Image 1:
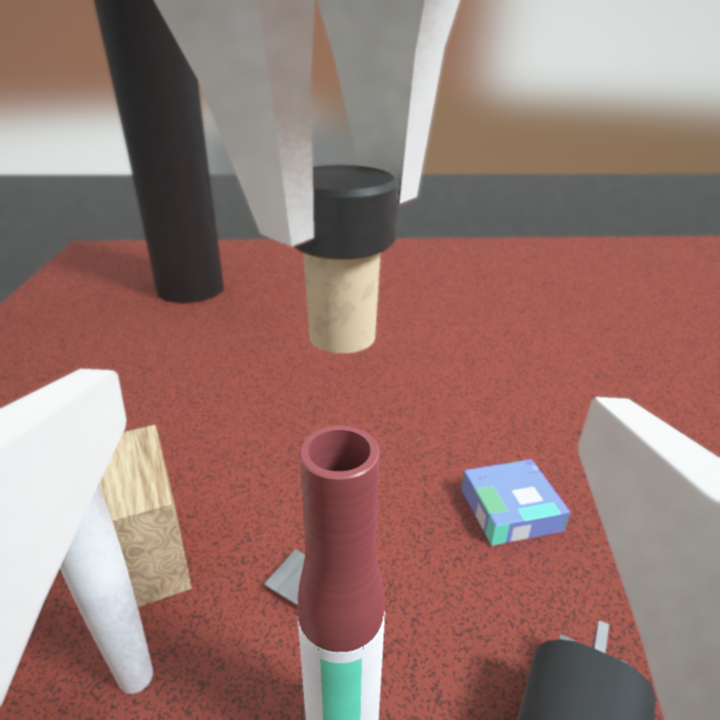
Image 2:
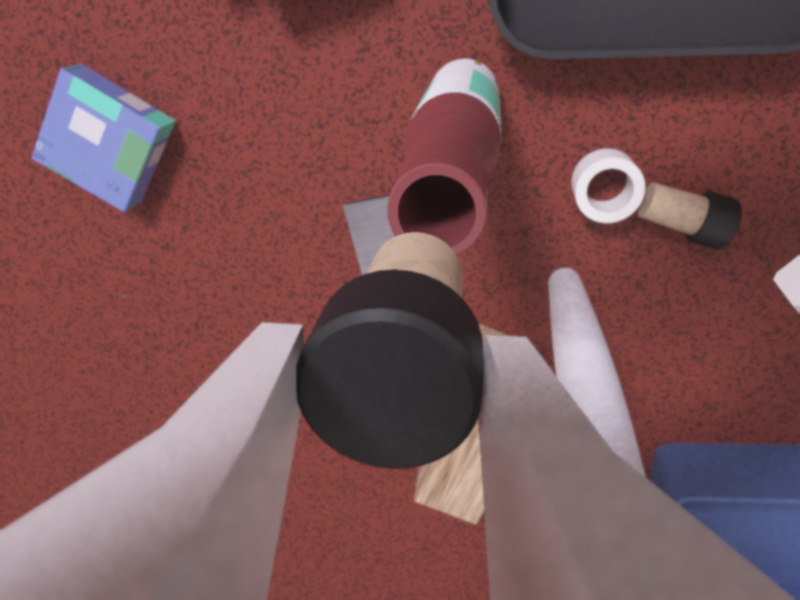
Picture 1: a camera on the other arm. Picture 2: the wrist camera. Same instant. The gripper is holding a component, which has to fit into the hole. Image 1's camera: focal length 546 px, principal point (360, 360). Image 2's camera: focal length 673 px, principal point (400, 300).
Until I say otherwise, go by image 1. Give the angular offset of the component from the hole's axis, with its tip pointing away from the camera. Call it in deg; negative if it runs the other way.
0
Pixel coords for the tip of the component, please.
(342, 336)
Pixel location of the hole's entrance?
(339, 449)
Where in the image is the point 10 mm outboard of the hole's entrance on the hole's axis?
(339, 418)
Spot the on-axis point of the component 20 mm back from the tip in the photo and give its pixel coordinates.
(341, 250)
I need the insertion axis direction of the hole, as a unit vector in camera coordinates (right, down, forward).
[-0.01, 0.85, 0.53]
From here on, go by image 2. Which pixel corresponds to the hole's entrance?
(436, 213)
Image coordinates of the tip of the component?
(416, 275)
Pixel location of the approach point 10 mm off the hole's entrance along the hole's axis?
(432, 229)
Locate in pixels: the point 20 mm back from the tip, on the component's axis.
(401, 336)
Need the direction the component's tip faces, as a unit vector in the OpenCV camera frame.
[0.12, -0.43, 0.89]
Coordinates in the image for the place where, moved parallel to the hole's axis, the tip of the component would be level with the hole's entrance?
(432, 210)
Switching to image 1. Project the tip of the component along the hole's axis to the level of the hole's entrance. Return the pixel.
(343, 449)
